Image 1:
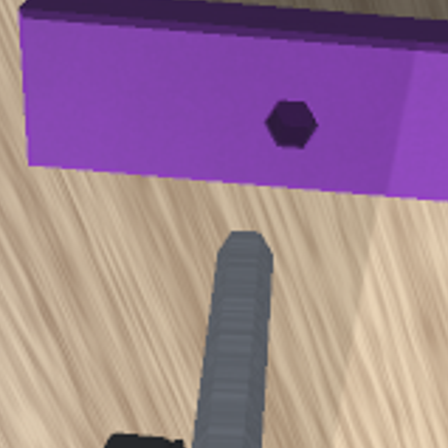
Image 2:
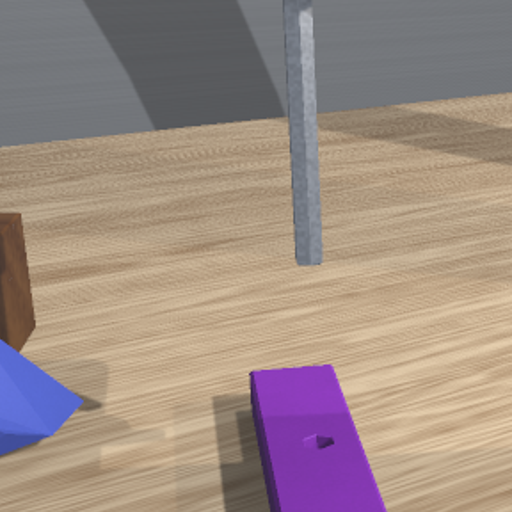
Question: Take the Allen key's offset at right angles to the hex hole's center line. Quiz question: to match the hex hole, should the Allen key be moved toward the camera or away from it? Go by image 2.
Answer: Away from it

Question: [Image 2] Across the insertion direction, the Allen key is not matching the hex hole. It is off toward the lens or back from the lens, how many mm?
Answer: Toward the lens, 0.8 mm.

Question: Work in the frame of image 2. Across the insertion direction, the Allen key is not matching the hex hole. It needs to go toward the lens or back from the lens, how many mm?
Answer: Back from the lens, 0.8 mm.

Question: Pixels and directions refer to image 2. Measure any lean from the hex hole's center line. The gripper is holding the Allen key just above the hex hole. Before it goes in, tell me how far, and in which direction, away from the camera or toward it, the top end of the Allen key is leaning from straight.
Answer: 5 degrees, away from the camera

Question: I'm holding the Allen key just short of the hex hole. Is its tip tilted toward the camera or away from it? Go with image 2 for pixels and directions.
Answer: Toward the camera.
